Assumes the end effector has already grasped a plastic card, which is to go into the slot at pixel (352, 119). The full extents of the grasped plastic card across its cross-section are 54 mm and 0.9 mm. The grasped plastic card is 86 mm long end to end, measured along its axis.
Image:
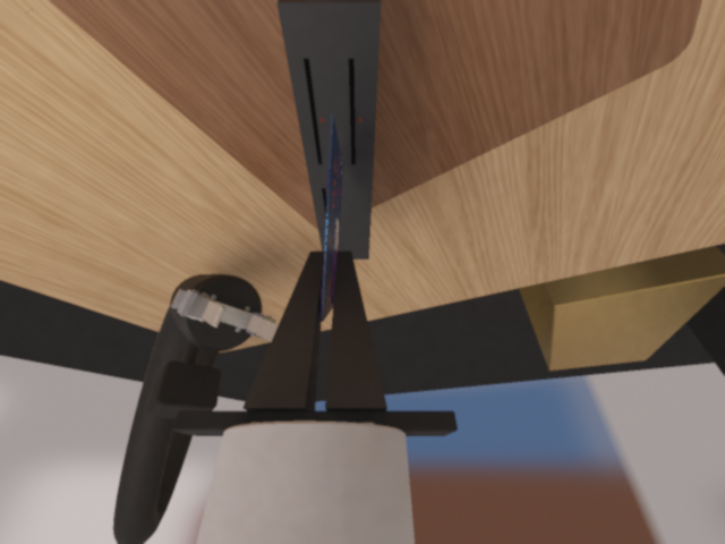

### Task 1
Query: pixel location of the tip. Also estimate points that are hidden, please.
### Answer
(338, 142)
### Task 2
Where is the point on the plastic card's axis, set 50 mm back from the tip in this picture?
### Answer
(333, 241)
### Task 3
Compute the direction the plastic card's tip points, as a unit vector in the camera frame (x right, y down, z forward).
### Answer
[0.05, -1.00, -0.01]
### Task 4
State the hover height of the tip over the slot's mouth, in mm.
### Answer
18 mm
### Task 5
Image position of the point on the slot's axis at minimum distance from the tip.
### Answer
(352, 138)
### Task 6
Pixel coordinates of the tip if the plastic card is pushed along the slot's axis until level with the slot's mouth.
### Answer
(339, 124)
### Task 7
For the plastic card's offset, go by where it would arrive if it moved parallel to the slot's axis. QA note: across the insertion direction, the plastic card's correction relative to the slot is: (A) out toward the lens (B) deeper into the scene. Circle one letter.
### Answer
A
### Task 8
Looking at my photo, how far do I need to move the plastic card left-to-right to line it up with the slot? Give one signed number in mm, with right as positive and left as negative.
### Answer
+7 mm
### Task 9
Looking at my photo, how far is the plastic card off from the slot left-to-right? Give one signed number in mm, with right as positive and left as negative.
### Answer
-7 mm
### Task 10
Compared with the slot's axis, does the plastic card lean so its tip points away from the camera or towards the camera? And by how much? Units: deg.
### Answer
Towards, 35°
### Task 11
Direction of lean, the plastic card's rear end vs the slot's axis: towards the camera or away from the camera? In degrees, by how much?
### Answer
Away, 35°
